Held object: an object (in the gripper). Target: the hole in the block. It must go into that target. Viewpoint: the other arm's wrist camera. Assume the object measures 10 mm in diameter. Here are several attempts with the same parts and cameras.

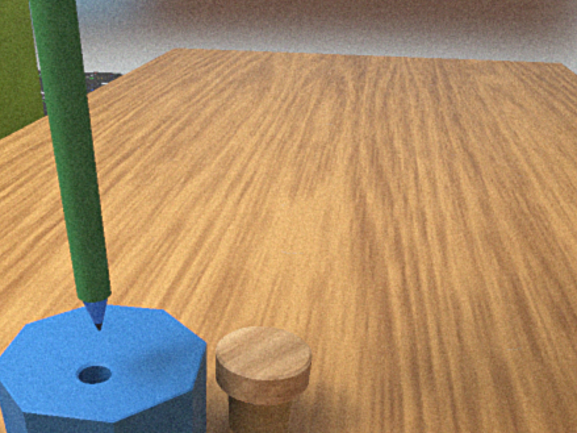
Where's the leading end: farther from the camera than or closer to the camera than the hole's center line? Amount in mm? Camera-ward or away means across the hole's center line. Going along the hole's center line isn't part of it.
1.5 mm farther
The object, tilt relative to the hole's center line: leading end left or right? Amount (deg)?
2° right
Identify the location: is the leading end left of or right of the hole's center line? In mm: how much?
2.9 mm right
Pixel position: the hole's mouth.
[94, 372]
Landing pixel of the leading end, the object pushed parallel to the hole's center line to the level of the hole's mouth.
[103, 368]

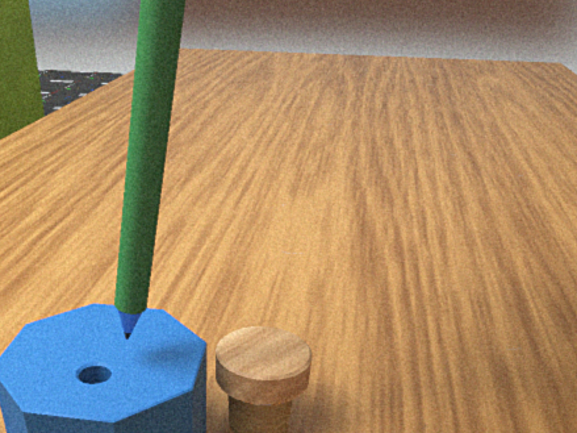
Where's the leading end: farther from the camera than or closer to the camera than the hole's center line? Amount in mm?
6.2 mm farther
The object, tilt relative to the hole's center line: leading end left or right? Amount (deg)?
9° left
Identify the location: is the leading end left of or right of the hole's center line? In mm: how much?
11.1 mm right
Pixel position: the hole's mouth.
[94, 372]
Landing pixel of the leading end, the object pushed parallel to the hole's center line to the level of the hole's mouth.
[128, 358]

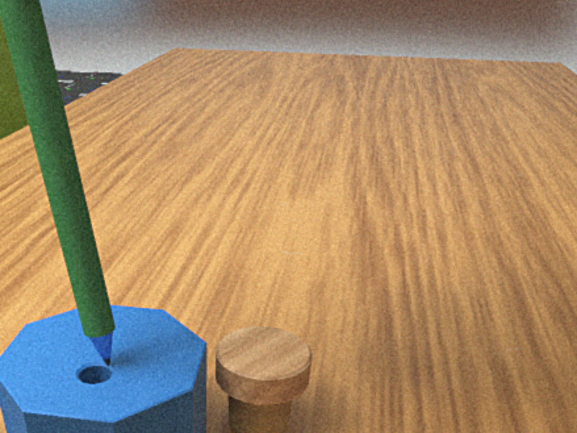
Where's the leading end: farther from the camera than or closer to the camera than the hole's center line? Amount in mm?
3.1 mm farther
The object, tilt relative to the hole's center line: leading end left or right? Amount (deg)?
7° right
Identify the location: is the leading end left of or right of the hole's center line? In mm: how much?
4.5 mm right
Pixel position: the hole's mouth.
[94, 372]
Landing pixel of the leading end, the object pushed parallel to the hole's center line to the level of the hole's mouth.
[108, 365]

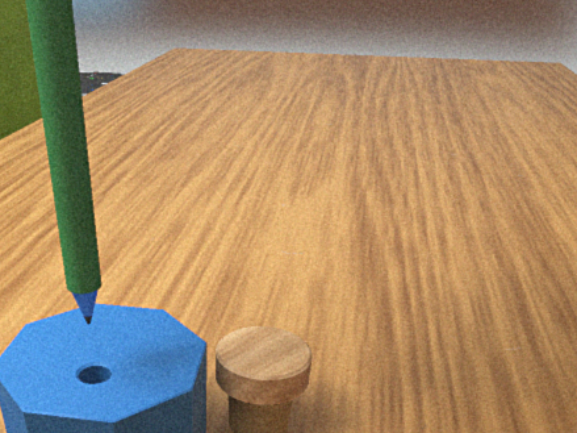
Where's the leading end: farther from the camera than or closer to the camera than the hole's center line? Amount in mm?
0.1 mm farther
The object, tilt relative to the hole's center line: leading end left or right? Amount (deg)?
0°
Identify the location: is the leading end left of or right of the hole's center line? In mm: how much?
0.0 mm
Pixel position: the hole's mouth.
[94, 372]
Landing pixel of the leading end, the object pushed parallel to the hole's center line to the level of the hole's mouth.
[94, 372]

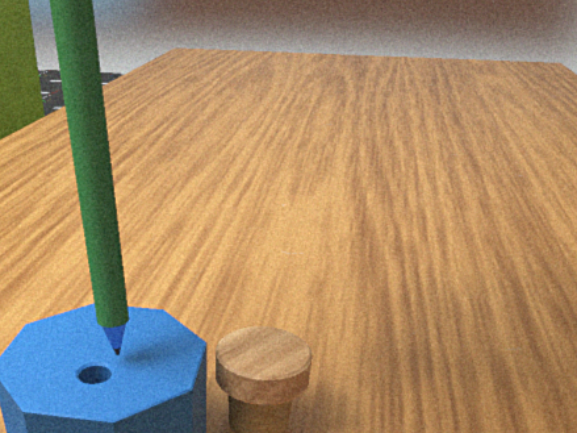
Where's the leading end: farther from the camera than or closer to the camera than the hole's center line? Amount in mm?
5.2 mm farther
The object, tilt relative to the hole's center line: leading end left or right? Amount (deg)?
2° right
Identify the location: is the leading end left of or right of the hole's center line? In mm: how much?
7.8 mm right
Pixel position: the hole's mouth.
[94, 372]
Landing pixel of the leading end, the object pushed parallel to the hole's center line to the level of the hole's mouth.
[118, 361]

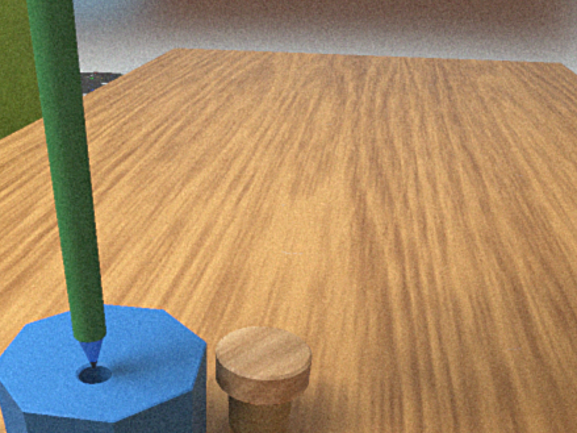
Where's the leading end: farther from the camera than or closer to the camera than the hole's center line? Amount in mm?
0.0 mm
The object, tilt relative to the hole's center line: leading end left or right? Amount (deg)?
0°
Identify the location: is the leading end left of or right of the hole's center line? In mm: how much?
0.0 mm
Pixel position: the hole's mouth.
[94, 372]
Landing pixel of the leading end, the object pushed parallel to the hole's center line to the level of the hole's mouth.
[94, 372]

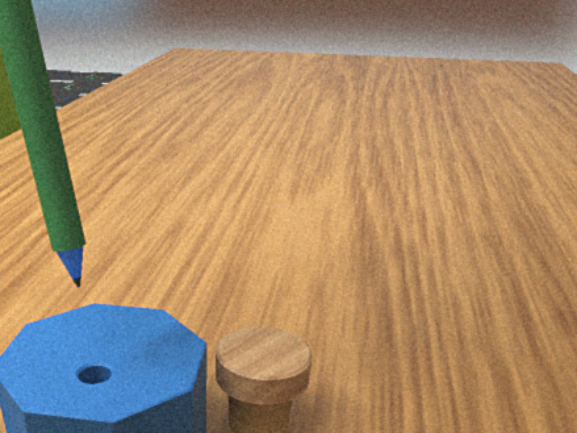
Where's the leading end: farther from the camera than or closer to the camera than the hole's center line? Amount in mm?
8.7 mm farther
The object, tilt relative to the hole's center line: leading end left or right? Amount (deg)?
6° right
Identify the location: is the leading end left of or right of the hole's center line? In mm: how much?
1.6 mm left
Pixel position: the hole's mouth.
[94, 372]
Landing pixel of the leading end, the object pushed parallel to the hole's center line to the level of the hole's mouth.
[87, 358]

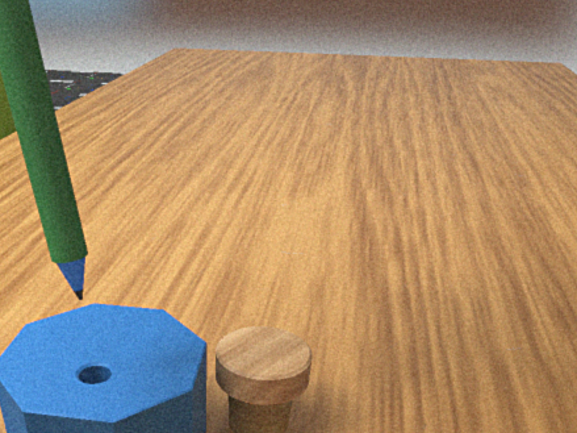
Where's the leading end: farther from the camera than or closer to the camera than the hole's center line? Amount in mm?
5.8 mm closer
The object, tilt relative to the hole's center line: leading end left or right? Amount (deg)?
7° right
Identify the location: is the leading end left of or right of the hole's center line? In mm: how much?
1.4 mm left
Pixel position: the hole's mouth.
[94, 372]
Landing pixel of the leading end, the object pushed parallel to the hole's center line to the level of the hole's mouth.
[91, 384]
